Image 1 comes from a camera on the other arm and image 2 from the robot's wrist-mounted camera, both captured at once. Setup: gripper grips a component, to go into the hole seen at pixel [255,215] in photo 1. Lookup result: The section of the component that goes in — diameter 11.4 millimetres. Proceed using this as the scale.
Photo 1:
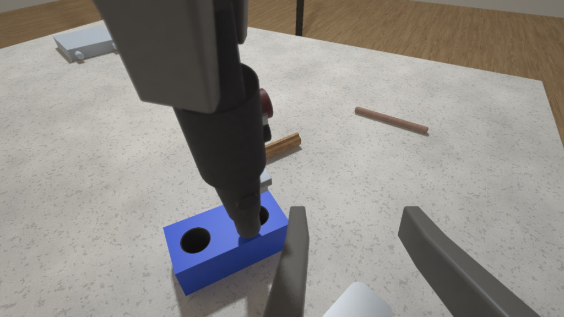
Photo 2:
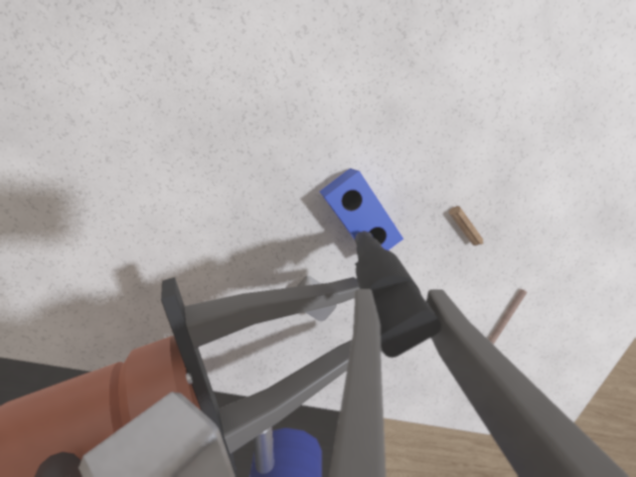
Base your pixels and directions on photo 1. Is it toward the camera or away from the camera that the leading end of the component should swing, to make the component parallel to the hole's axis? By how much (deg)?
9.0° toward

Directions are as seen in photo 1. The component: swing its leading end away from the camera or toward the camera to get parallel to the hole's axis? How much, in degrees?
9.0° toward

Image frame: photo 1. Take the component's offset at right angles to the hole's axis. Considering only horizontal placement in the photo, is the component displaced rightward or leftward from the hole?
It's displaced leftward.

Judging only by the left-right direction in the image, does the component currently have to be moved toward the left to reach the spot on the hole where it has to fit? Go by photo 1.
No

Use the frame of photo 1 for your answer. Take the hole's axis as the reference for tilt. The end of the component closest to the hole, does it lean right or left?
It leans right.

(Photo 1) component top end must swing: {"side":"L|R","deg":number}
{"side":"R","deg":3.0}

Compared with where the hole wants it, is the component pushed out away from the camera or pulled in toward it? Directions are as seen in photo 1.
Pulled in

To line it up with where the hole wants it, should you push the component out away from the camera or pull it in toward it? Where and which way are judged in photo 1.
Push out
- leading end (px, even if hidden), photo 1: (248, 227)
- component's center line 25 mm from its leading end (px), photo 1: (241, 199)
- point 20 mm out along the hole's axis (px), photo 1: (252, 188)
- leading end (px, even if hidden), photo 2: (363, 239)
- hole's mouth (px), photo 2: (376, 236)
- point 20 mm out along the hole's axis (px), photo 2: (388, 246)
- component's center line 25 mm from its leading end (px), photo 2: (370, 252)
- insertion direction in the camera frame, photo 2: [-0.16, -0.31, 0.94]
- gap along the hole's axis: 5 mm
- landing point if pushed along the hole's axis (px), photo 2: (361, 236)
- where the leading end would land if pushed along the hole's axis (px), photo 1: (249, 233)

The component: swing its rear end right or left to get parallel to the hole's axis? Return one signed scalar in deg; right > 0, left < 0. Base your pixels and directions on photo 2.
9.5
